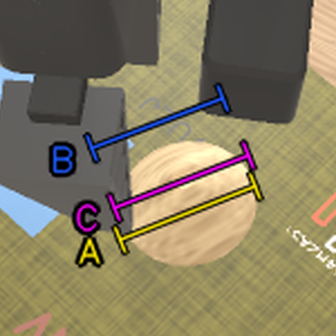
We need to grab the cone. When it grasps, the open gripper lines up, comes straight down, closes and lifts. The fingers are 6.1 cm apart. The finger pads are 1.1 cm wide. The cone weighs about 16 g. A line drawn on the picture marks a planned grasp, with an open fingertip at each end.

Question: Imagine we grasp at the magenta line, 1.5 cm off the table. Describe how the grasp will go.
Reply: It slips out of the fingers as they lift.
